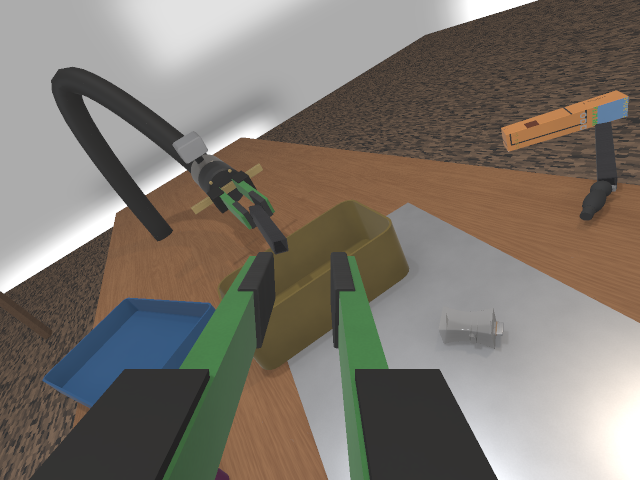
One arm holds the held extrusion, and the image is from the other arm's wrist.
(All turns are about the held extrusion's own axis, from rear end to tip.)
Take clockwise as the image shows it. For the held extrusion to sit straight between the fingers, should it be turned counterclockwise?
Yes
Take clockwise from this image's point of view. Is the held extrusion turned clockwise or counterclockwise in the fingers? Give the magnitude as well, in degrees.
Clockwise, 20.4 degrees
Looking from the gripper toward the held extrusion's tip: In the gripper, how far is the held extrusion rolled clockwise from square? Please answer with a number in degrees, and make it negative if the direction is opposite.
-20.4
